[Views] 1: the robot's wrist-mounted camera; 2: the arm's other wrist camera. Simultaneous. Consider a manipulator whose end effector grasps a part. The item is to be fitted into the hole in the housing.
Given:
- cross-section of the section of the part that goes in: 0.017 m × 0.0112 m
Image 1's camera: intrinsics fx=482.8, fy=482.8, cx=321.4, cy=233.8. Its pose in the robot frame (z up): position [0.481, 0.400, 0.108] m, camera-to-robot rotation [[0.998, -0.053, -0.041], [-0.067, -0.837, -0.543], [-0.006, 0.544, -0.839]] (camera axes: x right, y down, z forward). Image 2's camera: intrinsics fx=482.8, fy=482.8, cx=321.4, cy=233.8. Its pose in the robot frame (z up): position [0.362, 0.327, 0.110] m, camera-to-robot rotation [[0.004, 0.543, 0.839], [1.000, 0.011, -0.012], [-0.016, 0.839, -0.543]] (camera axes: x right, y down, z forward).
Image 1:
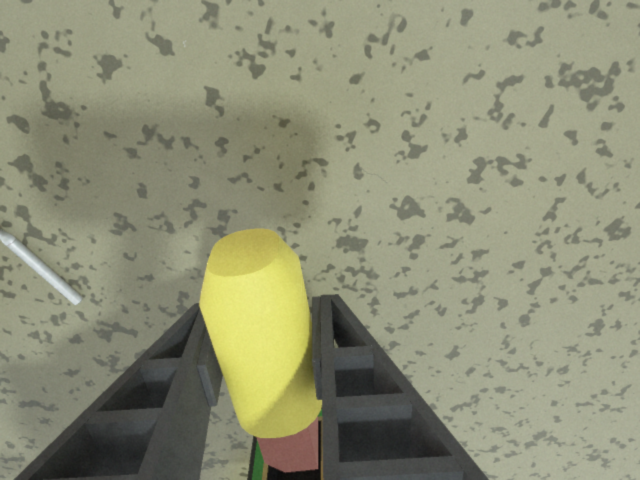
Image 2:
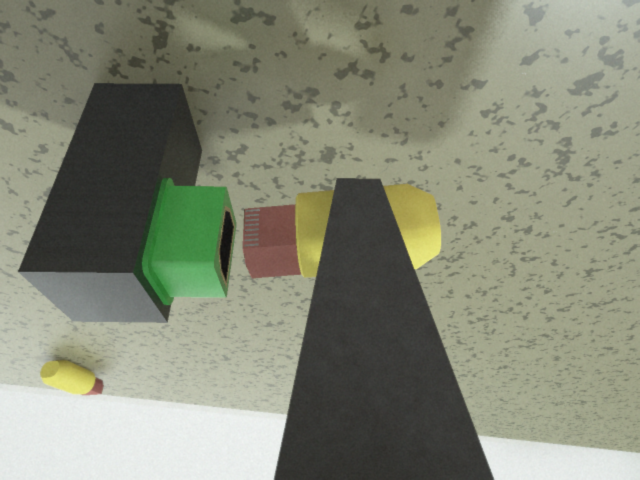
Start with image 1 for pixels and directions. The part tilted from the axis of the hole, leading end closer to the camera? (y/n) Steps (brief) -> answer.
If it were straight, the part would be seen about 35° from end-on
It's seen about 39° from end-on
Its back end leans 39 - 35 = 4° farther from the camera, so its leading end points closer to the camera
Final answer: yes
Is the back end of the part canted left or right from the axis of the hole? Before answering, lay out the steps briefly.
Leading end at x=292, y=436
30 mm back along its center line: x=265, y=332
If it were straight, that would be at x=276, y=338
The difference has a component of 10.2 px left
At about 5.38 px/mm, that's 10.2 / 5.38 = 1.9 mm
Its back end leans asin(1.9 / 30) = 4° that way, so its leading end points right
Final answer: left
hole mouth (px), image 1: x=295, y=455
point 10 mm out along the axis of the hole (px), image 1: x=290, y=427
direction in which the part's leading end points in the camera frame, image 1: [0.14, 0.86, 0.49]
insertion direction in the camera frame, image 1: [0.07, 0.84, 0.54]
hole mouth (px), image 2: x=226, y=242
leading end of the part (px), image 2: x=247, y=239
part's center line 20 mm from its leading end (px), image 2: x=324, y=233
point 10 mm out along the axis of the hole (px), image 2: x=264, y=242
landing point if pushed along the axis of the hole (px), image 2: x=226, y=239
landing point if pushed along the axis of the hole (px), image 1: x=295, y=451
